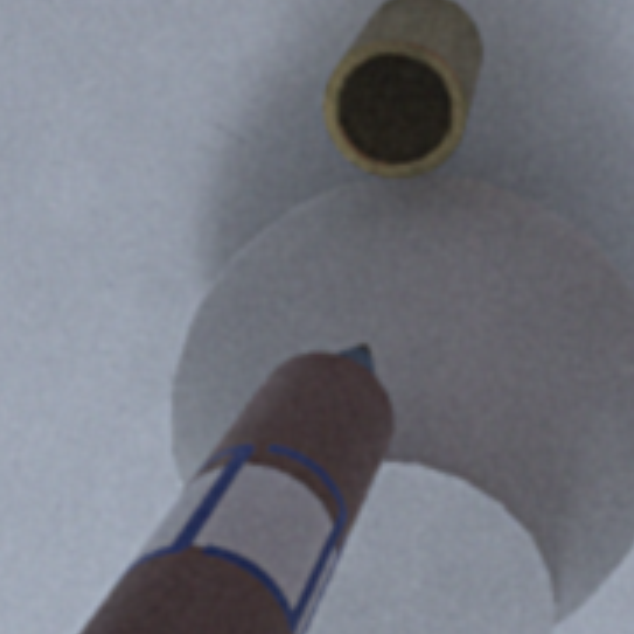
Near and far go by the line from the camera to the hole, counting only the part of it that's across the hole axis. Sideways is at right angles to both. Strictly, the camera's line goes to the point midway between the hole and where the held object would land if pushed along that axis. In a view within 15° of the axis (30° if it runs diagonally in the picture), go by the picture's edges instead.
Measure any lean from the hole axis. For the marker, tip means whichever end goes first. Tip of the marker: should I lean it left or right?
Left.
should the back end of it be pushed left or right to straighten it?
right
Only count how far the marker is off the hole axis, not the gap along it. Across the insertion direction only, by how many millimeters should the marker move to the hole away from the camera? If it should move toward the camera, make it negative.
-24 mm
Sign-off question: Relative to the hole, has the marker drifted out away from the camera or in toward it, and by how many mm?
Out away from the camera, 24 mm
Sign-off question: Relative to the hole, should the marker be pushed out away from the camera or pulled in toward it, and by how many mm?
In toward the camera, 24 mm
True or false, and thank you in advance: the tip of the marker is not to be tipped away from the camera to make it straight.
True
